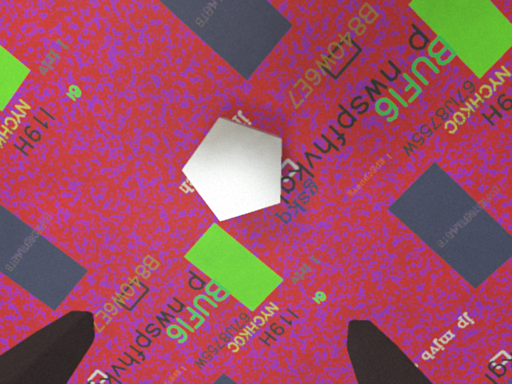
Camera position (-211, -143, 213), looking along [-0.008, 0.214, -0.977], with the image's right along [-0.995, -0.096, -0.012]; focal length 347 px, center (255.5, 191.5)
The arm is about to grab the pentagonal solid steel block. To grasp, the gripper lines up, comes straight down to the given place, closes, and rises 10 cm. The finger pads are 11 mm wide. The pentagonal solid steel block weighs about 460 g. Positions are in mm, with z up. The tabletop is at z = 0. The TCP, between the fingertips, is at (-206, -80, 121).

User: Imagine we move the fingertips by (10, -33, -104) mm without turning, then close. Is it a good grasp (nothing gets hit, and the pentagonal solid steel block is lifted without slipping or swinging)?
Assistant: Yes.

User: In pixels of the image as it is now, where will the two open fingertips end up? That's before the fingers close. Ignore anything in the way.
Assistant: (161, 165) and (294, 169)

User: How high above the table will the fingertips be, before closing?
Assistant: 17 mm
